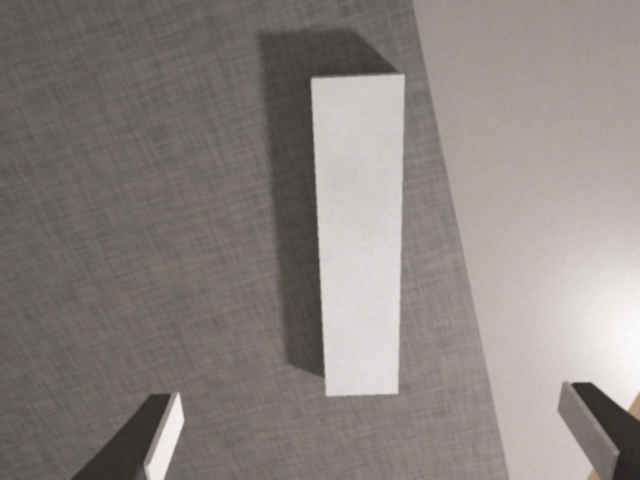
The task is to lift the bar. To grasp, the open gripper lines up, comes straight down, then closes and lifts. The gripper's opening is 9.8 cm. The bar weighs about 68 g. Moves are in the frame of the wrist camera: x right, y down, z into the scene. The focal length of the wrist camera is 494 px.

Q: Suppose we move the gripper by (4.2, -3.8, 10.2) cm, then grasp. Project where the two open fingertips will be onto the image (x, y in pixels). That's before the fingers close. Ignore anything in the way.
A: (333, 251) and (544, 245)

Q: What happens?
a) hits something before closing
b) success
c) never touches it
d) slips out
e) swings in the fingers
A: a
